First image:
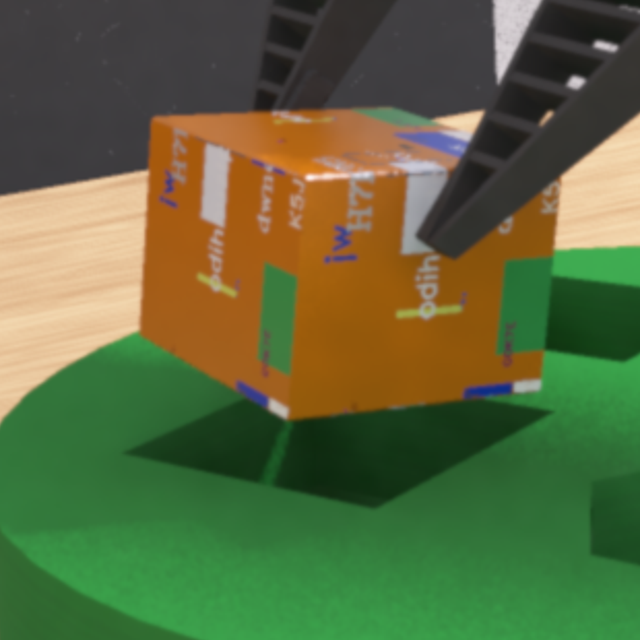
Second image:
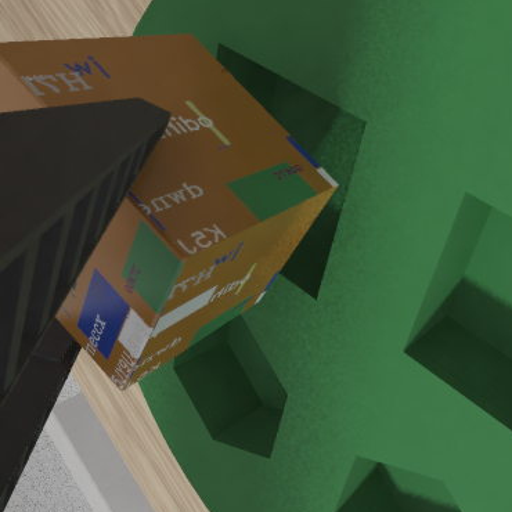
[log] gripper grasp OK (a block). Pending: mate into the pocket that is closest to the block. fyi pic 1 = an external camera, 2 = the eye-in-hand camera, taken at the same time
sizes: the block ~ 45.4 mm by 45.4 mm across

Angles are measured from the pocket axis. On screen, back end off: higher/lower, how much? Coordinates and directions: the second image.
Lower, 8°

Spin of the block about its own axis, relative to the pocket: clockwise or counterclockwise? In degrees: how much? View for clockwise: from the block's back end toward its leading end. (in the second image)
Clockwise, 21 degrees

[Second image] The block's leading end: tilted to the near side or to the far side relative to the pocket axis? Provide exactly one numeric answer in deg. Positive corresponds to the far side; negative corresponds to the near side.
1

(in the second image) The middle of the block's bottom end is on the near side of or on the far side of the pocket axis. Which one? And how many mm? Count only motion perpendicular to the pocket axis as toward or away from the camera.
0 mm
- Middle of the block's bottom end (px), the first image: [334, 363]
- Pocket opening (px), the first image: [339, 432]
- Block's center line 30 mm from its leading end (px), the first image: [349, 176]
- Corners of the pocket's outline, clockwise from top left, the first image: [121, 453], [310, 368], [555, 411], [375, 509]
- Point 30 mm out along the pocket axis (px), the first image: [327, 248]
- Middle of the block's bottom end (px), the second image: [229, 179]
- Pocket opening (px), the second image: [267, 172]
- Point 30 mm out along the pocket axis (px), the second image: [149, 194]
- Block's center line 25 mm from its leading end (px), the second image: [124, 217]
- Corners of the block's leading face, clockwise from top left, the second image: [192, 33], [340, 184], [260, 300], [143, 175]
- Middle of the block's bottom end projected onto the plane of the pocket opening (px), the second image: [267, 172]
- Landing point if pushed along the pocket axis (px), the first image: [338, 432]

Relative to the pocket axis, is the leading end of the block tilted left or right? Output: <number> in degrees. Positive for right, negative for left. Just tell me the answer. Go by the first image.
-8

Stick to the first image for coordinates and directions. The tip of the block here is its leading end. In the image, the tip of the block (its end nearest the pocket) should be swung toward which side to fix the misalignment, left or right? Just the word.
right
